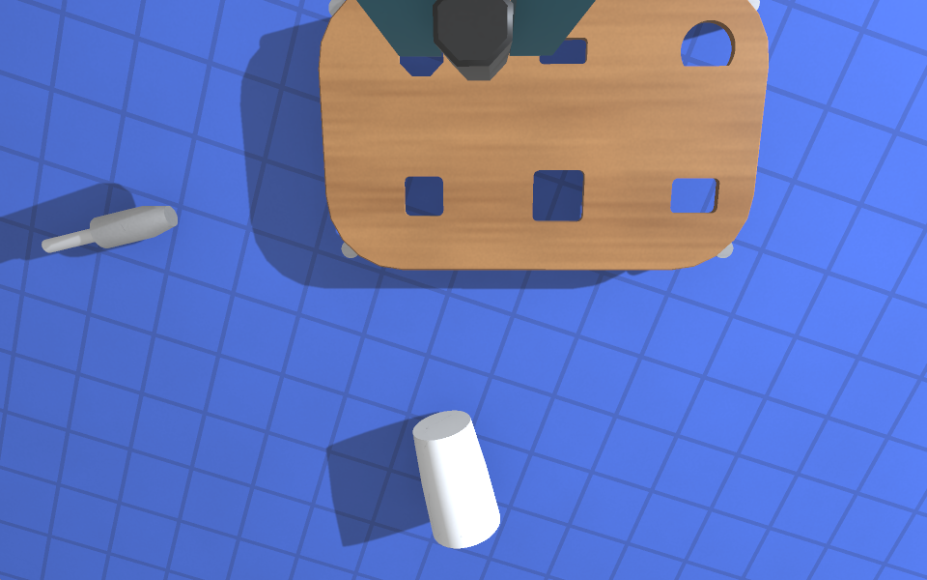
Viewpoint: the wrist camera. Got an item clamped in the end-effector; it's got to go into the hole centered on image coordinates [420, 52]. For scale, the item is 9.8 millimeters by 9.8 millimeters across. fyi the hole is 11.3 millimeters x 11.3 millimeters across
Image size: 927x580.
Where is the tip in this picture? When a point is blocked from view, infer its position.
x=479, y=51
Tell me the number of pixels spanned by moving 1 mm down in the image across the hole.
4.3
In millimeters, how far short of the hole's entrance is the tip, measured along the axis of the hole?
Hard to tell when looking along the axis: roughly 32 to 48 mm. A side view would settle it.
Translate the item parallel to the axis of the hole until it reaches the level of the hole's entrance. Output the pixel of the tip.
x=478, y=87
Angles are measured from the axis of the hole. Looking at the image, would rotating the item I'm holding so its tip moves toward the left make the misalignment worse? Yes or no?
No
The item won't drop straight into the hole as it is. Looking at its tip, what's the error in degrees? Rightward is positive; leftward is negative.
+1.7°
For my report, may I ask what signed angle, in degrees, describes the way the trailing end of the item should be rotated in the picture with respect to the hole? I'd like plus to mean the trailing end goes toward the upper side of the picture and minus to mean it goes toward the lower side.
+6.3°
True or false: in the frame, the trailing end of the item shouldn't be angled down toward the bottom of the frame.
True
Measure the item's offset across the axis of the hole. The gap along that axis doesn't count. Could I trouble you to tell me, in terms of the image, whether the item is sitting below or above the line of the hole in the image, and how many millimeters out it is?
Below, 8.3 mm
